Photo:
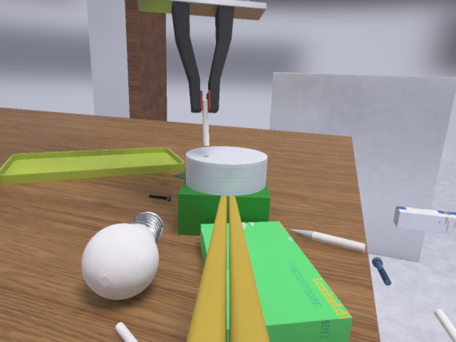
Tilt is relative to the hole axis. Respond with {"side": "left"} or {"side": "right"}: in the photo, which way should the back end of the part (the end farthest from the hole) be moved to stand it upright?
{"side": "right"}
